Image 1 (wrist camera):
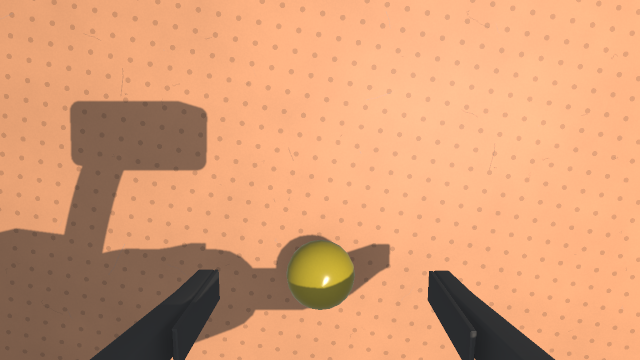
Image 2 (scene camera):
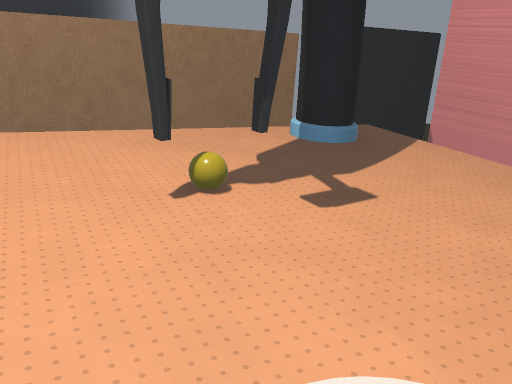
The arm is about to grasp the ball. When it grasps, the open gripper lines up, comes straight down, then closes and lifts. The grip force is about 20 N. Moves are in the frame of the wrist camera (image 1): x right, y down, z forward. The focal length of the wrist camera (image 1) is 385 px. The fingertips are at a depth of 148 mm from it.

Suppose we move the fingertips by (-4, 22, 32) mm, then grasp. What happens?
A finger catches its edge, and pushes it aside.
